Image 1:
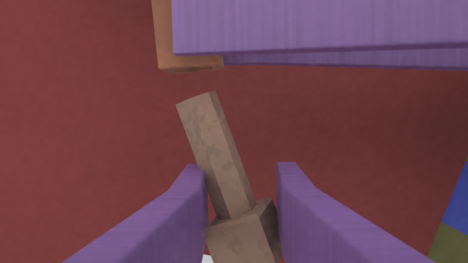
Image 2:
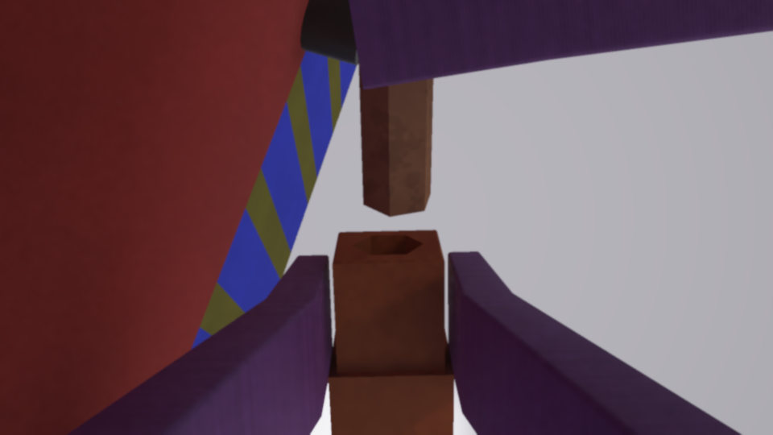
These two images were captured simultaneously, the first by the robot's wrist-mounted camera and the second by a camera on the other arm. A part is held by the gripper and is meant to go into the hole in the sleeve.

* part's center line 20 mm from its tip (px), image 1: [219, 162]
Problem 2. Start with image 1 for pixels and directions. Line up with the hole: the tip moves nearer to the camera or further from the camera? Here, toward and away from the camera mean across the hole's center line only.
further
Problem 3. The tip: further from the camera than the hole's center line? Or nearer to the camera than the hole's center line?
nearer
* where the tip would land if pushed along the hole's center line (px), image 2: [398, 244]
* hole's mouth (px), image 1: [193, 69]
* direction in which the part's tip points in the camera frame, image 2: [0.01, 0.86, 0.52]
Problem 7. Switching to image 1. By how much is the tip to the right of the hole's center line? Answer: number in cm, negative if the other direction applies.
0.0
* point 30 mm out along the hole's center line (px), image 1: [203, 170]
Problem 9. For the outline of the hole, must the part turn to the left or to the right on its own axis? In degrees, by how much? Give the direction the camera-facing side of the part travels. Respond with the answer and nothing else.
17 deg right
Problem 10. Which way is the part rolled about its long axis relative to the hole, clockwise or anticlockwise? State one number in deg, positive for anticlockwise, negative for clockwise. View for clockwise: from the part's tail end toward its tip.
17
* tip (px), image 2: [397, 199]
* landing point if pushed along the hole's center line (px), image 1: [192, 68]
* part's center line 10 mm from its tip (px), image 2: [397, 147]
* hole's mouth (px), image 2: [388, 244]
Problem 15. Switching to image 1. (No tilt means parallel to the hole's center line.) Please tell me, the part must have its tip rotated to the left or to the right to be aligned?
To the right.
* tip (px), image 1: [195, 97]
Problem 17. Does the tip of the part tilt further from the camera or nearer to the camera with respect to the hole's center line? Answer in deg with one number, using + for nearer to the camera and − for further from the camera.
-2
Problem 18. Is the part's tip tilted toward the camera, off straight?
No.
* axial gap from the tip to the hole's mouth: 0.8 cm
